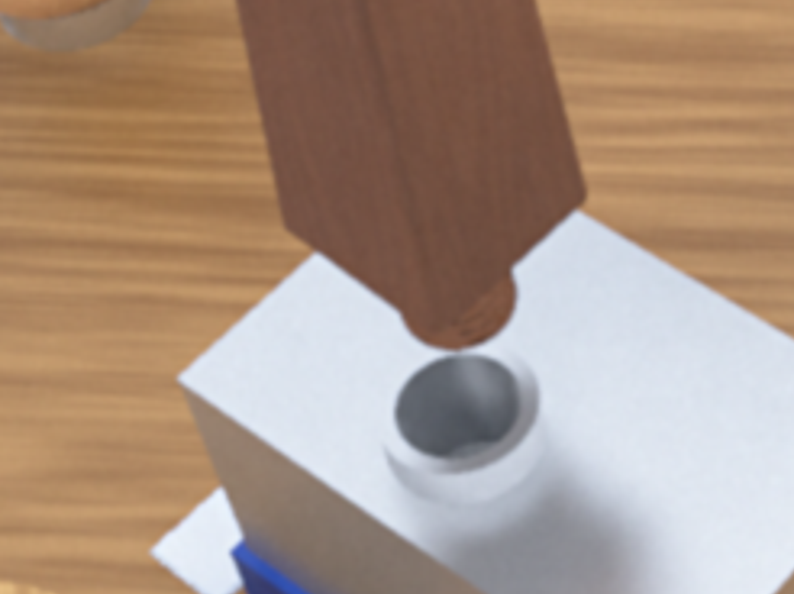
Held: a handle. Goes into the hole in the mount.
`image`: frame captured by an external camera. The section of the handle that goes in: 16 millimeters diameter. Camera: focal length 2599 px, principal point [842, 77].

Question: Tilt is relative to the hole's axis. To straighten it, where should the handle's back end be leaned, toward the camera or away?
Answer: It should be leaned away from the camera.
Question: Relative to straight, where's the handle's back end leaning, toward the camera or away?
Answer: It's leaning toward the camera.
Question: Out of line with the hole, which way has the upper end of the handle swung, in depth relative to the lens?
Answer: Toward the lens
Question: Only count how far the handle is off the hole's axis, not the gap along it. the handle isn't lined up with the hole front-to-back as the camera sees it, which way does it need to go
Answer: forward, toward the camera
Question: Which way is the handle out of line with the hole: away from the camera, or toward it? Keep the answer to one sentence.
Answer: It is out of line away from the camera.
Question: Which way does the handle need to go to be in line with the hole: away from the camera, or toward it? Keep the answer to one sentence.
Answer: It needs to go toward the camera.
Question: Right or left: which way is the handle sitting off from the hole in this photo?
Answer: right
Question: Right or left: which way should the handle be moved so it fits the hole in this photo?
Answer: left
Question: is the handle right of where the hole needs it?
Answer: yes
